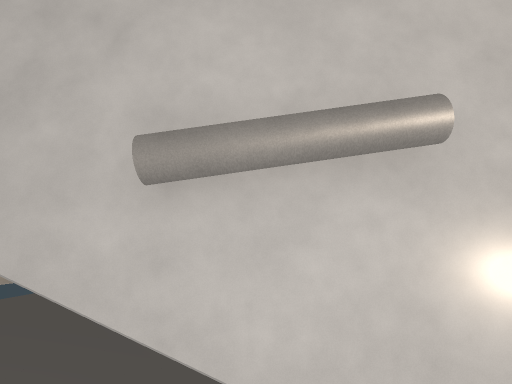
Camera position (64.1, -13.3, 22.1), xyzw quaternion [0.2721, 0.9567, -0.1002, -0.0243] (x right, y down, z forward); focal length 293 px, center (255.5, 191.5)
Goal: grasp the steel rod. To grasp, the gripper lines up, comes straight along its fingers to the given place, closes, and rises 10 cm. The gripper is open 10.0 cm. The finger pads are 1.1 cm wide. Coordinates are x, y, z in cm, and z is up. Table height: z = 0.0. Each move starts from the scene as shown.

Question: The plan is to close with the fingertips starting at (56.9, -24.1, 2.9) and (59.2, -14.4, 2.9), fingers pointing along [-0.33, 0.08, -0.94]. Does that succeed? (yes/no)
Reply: no

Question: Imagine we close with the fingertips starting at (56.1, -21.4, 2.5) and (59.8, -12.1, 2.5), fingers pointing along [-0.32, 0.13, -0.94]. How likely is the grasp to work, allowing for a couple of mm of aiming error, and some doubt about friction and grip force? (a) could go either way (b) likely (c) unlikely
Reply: a
